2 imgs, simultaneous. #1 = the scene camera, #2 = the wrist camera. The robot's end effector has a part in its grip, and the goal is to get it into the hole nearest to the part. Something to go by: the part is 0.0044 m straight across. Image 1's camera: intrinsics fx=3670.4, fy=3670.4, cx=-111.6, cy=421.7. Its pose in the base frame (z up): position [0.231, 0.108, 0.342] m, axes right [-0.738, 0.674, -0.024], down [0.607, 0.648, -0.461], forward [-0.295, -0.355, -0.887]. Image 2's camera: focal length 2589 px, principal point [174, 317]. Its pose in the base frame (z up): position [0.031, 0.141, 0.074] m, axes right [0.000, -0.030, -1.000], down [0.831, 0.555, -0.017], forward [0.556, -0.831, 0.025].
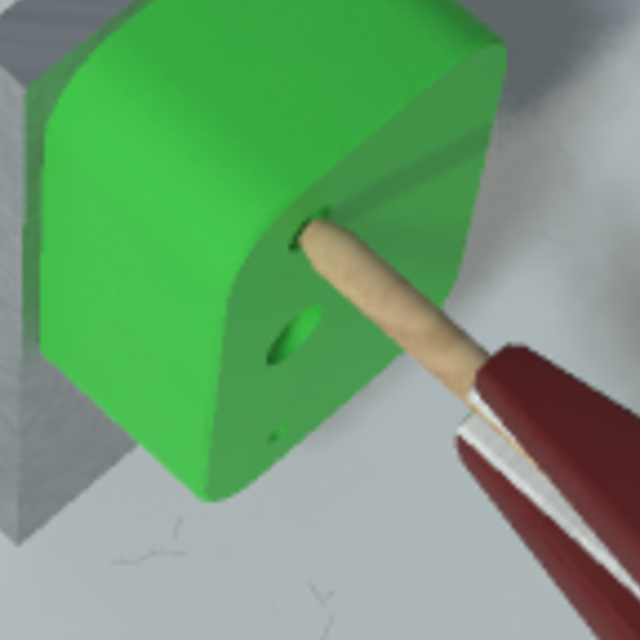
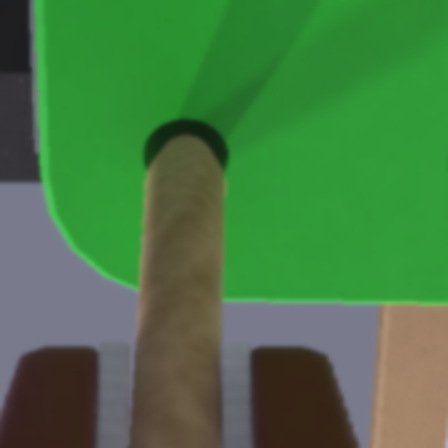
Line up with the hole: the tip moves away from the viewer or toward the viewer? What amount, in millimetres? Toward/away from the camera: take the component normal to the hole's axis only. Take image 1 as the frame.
0.0 mm

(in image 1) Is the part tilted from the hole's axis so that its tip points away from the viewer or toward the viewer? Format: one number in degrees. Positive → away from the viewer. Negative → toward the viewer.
0

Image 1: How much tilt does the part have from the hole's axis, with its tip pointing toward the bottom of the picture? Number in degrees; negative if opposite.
0

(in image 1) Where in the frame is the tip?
[311, 230]

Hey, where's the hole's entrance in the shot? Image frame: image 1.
[310, 229]

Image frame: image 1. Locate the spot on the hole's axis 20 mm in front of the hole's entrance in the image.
[485, 383]

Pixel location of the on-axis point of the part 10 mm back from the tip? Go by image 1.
[397, 307]

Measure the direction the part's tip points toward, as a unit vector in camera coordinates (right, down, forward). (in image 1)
[-0.67, -0.65, 0.35]

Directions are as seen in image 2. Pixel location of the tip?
[186, 157]

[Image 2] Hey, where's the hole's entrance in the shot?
[185, 156]

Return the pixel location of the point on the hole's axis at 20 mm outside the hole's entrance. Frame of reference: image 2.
[175, 354]

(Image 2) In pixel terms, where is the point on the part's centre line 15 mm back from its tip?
[180, 303]

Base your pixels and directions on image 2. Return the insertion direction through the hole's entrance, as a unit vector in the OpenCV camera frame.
[0.03, -0.56, 0.83]

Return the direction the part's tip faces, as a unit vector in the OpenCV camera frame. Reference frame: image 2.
[0.02, -0.56, 0.83]

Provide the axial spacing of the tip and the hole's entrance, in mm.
0.2

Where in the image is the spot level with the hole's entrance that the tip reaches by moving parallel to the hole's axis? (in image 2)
[186, 156]

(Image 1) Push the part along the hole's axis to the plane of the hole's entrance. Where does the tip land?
[310, 229]
